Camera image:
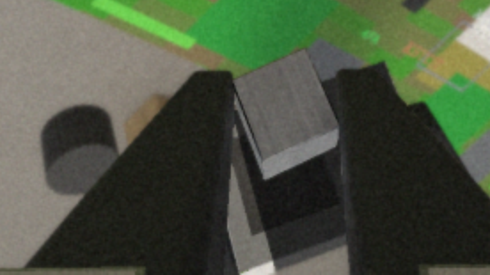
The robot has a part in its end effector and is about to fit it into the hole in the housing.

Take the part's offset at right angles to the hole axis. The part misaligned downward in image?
No

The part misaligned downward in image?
No

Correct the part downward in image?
Yes

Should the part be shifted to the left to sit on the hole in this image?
Yes

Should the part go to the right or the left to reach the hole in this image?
The left

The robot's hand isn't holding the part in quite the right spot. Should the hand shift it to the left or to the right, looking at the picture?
It should shift it to the left.

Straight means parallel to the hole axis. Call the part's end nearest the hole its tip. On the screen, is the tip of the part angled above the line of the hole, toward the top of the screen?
Yes

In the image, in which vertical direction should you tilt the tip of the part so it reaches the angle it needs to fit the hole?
Down

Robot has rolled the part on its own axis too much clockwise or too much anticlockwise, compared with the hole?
anticlockwise

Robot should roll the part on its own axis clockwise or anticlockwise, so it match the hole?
clockwise

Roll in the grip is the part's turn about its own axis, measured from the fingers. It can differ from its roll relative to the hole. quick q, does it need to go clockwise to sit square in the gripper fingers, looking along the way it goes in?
yes

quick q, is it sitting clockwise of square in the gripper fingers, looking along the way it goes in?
no
